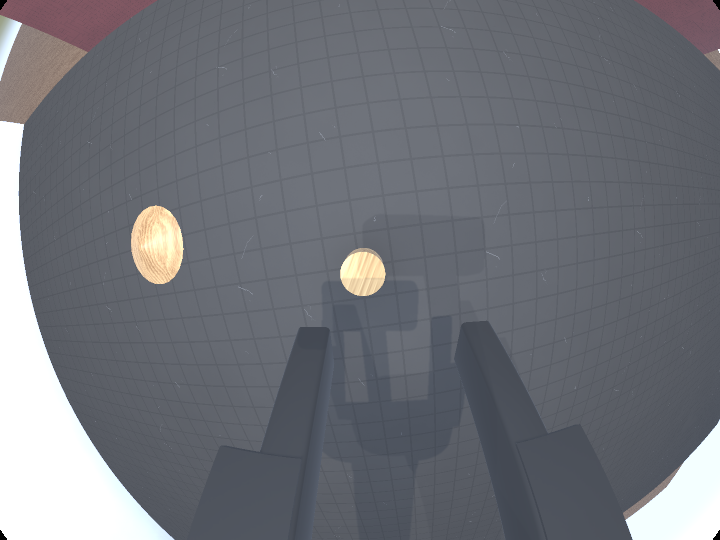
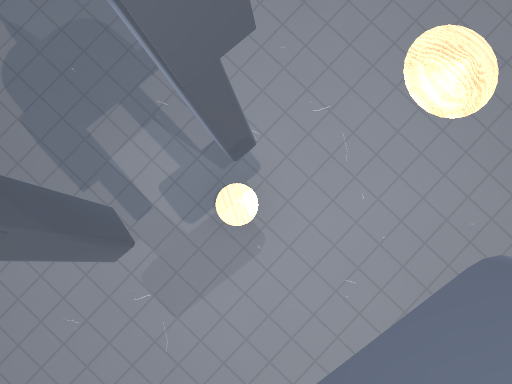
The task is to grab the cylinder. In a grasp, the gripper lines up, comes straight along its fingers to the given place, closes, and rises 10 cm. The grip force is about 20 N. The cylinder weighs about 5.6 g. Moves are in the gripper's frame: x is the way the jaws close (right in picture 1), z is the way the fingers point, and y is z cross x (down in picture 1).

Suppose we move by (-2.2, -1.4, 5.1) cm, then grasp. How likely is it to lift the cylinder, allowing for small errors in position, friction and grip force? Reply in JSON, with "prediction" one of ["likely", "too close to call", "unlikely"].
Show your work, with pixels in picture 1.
Open fingertips: (303, 267) and (397, 265)
Their height above the table: 1.2 cm
Way in: clear.
The fingers overlap it by 1.2 cm from their tips.
Width at the pads: 2.3 cm
Once gripped, the pads press on it head-on.
Weight: about 5.6 g
Center of mass: (363, 270)
The pads can hold that.
Answer: {"prediction": "likely"}
